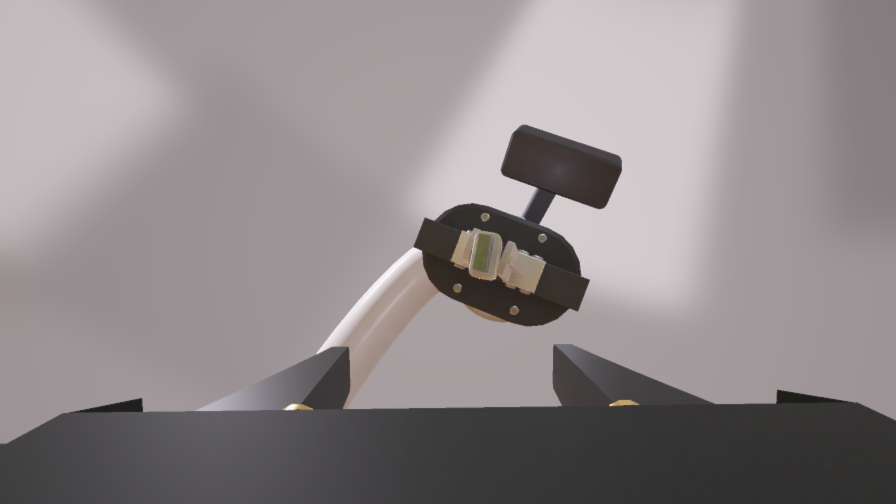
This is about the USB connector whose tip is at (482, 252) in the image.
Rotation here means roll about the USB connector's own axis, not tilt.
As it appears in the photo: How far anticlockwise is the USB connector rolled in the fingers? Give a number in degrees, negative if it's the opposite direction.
11
